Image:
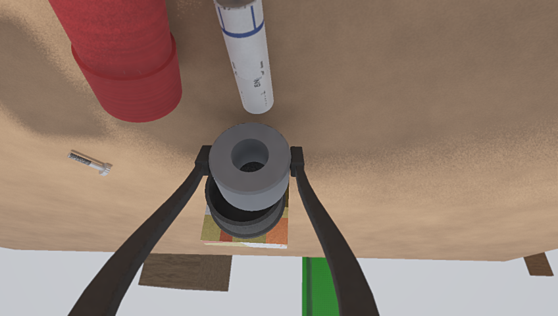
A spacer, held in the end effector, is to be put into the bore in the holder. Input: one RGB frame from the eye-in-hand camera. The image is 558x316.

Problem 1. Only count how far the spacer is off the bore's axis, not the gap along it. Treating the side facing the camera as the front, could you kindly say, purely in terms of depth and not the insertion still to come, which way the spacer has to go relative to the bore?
Toward the back
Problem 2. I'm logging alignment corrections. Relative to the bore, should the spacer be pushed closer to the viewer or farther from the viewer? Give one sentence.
It should be pushed farther from the viewer.
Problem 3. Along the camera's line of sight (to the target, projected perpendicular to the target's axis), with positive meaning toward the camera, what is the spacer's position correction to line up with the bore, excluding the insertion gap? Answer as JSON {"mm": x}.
{"mm": -2.8}
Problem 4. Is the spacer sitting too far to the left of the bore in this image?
No
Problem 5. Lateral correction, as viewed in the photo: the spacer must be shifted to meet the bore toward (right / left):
Left
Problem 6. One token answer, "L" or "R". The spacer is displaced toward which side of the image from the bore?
R
